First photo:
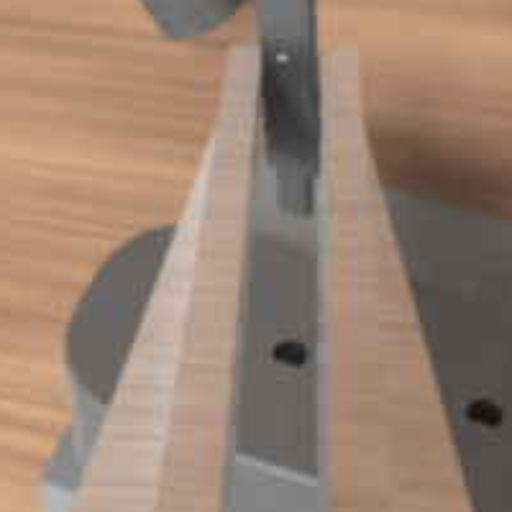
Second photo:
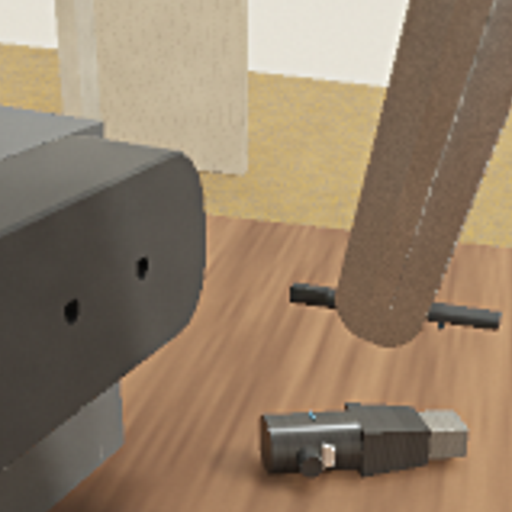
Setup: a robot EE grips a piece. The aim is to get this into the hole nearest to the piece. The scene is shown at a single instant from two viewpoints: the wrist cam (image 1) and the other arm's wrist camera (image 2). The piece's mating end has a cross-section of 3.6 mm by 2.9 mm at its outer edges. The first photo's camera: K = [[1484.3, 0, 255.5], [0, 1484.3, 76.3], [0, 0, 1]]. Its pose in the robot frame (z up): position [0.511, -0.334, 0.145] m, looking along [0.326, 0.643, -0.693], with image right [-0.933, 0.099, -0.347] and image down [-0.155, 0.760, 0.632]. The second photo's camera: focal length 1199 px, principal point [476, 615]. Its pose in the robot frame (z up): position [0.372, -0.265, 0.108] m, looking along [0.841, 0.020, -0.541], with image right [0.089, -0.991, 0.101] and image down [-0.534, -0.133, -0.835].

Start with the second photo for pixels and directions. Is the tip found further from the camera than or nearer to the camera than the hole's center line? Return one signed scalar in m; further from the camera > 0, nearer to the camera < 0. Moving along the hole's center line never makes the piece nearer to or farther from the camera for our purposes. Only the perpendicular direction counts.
0.000
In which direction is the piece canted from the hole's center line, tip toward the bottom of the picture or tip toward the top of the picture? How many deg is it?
down, 1°
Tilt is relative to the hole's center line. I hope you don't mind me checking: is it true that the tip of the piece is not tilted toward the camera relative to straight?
No
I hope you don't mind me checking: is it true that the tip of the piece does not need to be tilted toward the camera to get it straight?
Yes
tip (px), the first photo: [296, 208]
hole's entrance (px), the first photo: [290, 354]
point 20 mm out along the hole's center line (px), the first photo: [295, 239]
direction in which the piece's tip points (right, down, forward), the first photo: [0.06, 0.75, 0.66]
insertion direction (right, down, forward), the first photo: [-0.01, 0.74, 0.68]
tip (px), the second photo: [291, 291]
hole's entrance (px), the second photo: [142, 266]
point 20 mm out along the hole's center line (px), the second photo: [261, 287]
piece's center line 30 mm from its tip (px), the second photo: [481, 318]
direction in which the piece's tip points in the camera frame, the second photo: [-0.99, -0.16, 0.06]
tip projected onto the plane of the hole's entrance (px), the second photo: [141, 265]
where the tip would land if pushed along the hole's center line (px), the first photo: [289, 356]
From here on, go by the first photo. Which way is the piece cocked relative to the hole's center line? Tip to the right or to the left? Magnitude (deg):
right, 4°
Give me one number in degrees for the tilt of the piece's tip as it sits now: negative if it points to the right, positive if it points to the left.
-4°
